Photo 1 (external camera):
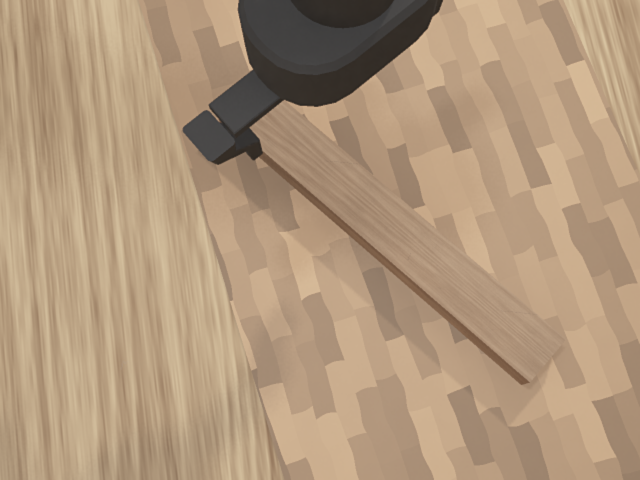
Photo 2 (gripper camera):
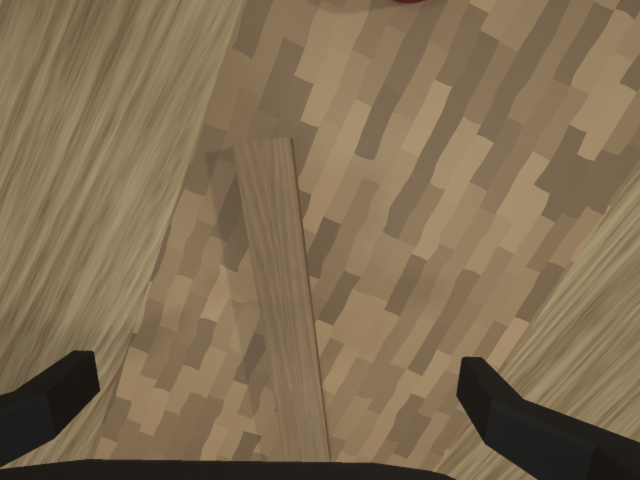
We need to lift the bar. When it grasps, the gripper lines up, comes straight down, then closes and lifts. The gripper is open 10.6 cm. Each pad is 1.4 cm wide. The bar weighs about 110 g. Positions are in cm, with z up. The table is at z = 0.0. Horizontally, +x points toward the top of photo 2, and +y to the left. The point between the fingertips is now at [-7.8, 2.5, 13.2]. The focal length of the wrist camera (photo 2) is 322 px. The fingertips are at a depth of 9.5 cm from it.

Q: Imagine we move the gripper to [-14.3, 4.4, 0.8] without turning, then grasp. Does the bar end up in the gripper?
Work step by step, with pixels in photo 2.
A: Open fingertips: [200, 339] and [349, 342]
Their height above the table: 0.8 cm
Way in: clear.
The fingers overlap it by 1.4 cm from their tips.
Width at the pads: 3.3 cm
Once gripped, the pads press on it head-on.
Weight: about 110 g
Center of mass: [290, 325], 1.4 cm horizontally from the middle of where it's gripped
The pads can hold that.
Answer: Yes
